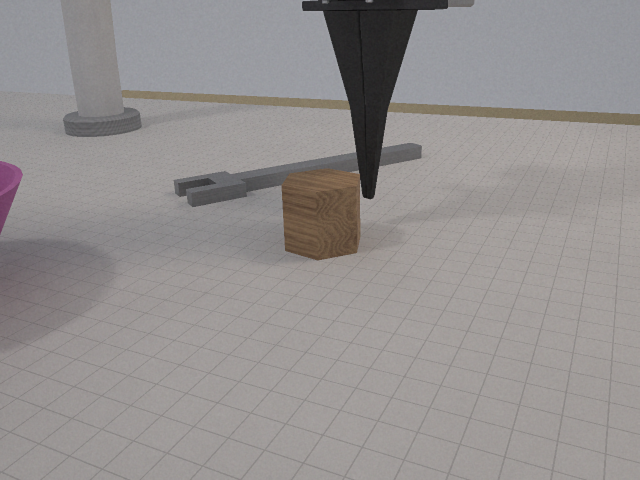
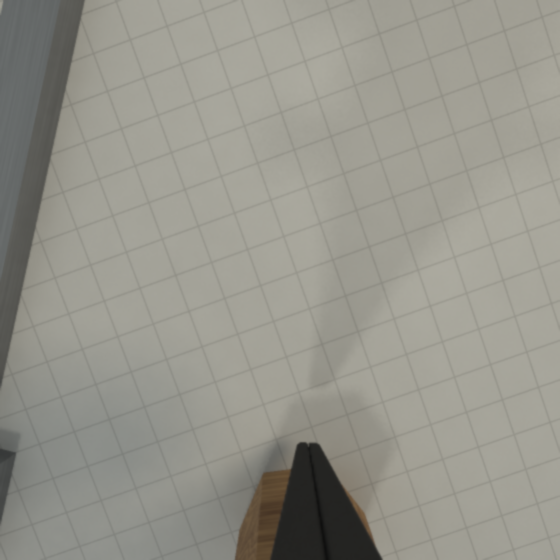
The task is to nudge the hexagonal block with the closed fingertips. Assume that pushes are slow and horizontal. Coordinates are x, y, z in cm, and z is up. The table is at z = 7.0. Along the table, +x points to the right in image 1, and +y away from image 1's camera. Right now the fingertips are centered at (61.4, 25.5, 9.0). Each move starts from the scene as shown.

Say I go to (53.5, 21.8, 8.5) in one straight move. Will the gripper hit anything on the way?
Yes.

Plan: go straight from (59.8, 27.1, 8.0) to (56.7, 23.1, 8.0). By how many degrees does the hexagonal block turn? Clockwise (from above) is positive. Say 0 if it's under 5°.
-36

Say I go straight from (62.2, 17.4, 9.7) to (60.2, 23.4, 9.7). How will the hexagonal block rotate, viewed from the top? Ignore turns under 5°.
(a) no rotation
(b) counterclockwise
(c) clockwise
b

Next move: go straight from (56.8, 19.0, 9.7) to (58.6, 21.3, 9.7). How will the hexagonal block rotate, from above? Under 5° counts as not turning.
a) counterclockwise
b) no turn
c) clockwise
a

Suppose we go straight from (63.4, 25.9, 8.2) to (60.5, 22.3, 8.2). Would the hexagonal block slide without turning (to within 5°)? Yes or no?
No

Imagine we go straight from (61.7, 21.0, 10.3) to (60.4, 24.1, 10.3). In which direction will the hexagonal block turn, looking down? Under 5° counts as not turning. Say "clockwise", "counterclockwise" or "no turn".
counterclockwise

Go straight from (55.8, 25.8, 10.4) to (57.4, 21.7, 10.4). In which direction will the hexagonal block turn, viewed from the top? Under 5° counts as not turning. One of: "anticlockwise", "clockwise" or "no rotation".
anticlockwise

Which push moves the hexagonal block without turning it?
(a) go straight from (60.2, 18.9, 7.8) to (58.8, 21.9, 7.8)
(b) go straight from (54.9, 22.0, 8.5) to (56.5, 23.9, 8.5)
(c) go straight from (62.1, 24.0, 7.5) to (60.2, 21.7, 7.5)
(a)
